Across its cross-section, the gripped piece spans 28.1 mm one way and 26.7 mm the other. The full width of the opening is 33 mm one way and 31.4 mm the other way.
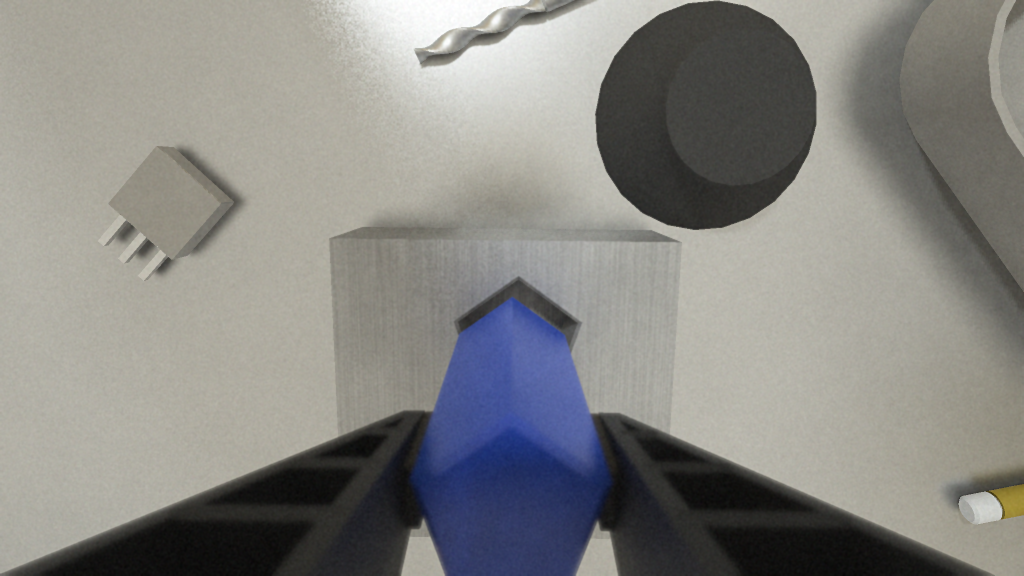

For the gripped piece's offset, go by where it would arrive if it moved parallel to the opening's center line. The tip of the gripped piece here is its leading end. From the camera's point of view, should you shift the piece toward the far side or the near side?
The near side

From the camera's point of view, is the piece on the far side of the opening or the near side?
The far side

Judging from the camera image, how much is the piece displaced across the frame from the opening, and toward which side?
1.6 mm toward the left

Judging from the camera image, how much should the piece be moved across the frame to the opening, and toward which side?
1.6 mm toward the right

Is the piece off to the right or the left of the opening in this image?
The left
